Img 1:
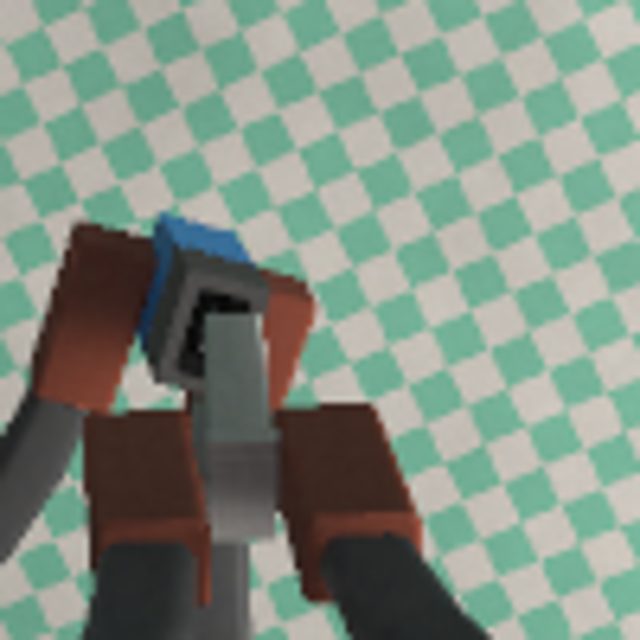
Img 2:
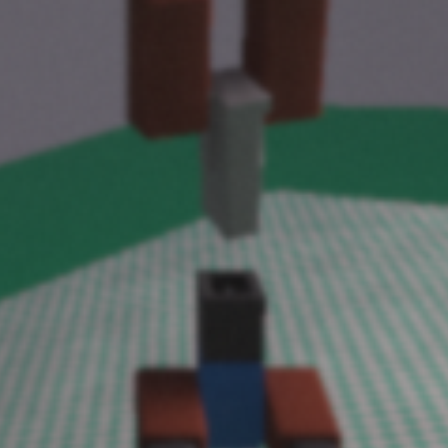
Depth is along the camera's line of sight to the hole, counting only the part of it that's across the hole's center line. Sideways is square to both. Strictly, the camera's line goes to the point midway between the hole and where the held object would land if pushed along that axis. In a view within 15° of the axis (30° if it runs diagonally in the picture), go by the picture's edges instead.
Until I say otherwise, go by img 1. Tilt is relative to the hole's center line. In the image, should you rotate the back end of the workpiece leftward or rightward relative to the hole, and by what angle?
Rightward, 13°
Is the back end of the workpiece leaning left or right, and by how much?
Left, 13°
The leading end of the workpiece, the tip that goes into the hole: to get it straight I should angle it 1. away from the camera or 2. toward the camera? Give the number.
1
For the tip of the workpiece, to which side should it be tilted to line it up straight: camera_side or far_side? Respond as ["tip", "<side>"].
["tip", "far_side"]
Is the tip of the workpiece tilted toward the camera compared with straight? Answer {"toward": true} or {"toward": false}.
{"toward": true}
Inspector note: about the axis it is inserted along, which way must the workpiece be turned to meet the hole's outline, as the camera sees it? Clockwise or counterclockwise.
clockwise
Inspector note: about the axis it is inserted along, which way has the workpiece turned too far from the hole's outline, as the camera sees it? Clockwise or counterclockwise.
counterclockwise
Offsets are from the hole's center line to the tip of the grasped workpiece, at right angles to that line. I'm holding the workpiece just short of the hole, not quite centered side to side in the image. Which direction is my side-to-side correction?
Leftward.
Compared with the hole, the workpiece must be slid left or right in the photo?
Left
